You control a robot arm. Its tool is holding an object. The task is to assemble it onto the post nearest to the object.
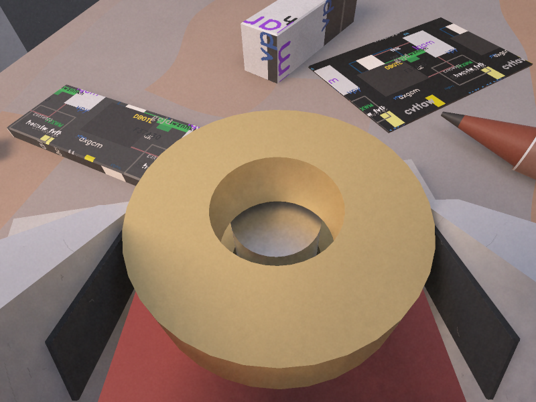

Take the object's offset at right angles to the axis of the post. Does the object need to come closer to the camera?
No.
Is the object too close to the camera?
Yes.
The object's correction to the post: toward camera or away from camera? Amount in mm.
Away from camera, 7.2 mm.
